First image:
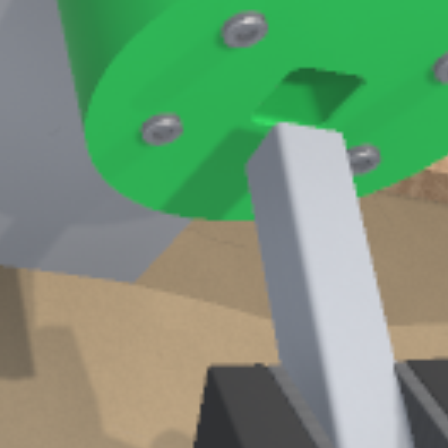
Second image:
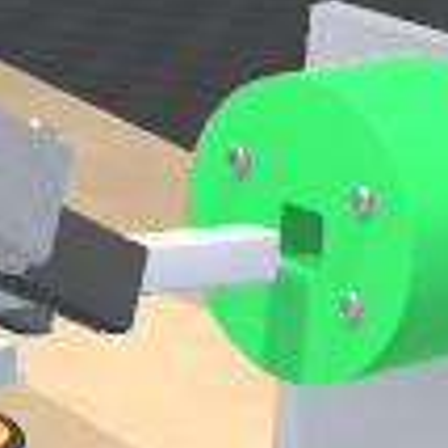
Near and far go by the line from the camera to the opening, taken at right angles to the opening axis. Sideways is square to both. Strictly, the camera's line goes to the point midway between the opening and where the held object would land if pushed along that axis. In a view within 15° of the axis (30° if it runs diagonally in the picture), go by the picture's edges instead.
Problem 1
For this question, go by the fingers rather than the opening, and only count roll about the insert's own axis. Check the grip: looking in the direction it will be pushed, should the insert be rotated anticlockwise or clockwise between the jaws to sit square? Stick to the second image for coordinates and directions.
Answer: It should be rotated anticlockwise between the jaws.
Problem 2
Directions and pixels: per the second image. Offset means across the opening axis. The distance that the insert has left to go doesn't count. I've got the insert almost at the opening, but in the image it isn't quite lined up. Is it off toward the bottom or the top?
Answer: bottom
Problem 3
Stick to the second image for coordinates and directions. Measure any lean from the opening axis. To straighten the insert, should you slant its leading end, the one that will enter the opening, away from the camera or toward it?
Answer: away
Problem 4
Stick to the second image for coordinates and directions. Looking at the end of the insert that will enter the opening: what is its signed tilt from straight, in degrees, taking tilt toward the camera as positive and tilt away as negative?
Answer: 6°
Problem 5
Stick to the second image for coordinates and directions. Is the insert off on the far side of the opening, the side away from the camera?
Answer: Yes
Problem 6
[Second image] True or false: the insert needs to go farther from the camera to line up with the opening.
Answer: False
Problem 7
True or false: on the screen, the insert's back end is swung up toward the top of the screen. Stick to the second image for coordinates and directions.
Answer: True
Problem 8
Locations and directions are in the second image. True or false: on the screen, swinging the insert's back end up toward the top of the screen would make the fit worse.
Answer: True
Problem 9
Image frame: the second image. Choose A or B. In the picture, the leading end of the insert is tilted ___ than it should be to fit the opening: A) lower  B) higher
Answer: A
